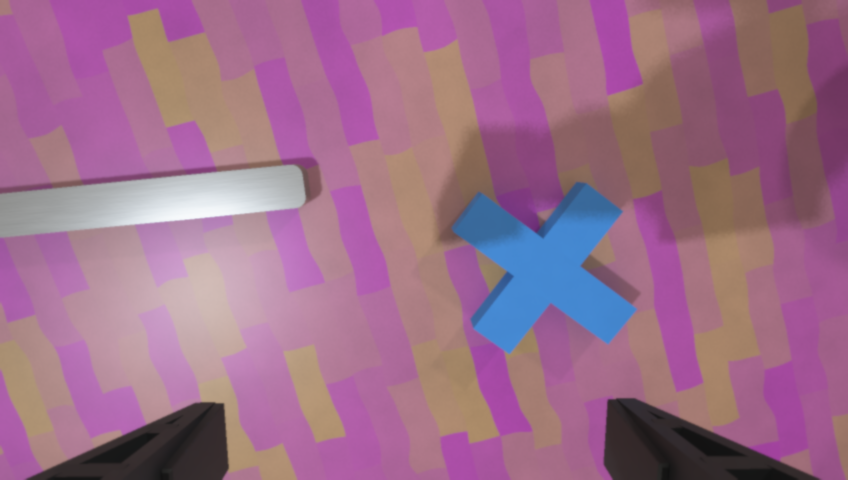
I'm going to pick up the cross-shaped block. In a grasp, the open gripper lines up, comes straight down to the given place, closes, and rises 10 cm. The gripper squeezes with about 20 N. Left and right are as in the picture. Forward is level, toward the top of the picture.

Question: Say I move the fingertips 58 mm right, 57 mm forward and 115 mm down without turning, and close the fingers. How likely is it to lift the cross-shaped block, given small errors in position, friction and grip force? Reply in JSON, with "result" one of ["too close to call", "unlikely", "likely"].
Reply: {"result": "unlikely"}

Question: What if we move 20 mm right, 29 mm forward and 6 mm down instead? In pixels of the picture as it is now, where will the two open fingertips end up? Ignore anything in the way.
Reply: (315, 307) and (686, 305)

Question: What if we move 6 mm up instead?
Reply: (218, 449) and (613, 444)
